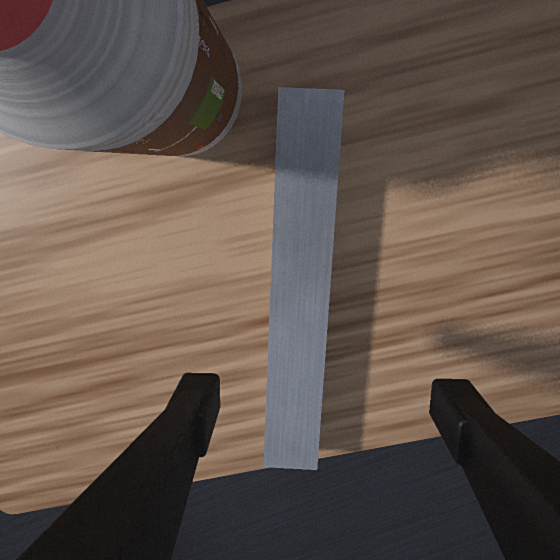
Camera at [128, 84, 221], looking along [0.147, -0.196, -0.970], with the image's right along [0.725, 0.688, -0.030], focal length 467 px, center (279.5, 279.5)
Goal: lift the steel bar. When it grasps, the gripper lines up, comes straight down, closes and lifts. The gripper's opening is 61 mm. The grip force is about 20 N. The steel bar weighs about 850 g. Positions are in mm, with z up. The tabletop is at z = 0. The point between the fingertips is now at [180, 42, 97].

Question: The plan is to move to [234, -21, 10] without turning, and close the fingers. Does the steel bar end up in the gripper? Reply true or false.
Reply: false
